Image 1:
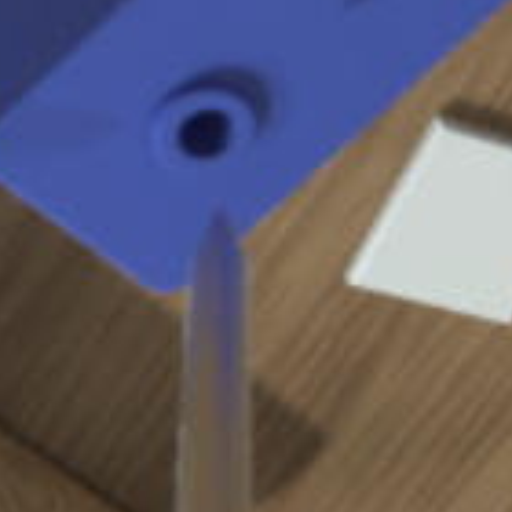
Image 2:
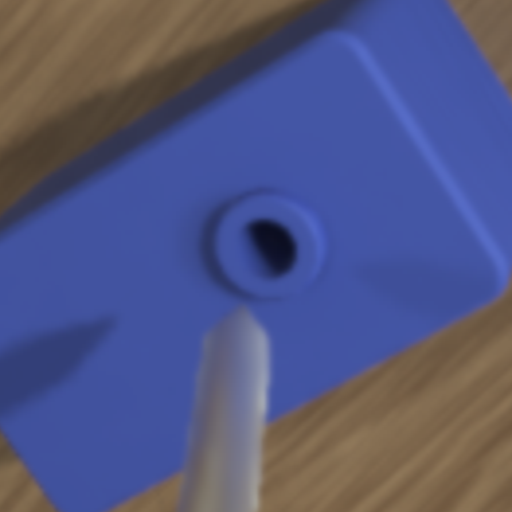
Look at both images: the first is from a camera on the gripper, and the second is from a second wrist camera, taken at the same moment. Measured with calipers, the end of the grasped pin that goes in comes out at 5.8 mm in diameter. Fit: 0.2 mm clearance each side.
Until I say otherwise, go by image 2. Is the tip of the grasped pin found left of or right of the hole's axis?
Right
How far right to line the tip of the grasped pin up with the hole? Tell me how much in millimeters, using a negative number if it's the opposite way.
-1
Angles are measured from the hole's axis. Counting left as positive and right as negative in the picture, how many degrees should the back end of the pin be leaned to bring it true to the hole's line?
13°
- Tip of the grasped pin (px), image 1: (221, 212)
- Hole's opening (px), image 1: (206, 134)
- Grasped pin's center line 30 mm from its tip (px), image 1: (214, 437)
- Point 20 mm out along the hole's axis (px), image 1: (249, 253)
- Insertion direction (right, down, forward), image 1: [-0.23, -0.47, 0.85]
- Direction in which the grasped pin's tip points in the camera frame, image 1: [0.00, -0.50, 0.87]
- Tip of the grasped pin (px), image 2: (240, 308)
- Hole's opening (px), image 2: (266, 249)
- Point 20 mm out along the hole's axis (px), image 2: (206, 329)
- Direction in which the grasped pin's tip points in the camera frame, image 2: [0.00, -0.29, 0.96]
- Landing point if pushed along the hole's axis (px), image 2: (279, 255)
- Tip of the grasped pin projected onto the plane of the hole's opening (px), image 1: (193, 133)
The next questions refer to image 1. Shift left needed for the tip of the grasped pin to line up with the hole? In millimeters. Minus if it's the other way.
-1
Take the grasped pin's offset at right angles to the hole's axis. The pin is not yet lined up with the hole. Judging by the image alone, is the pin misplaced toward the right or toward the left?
Toward the left
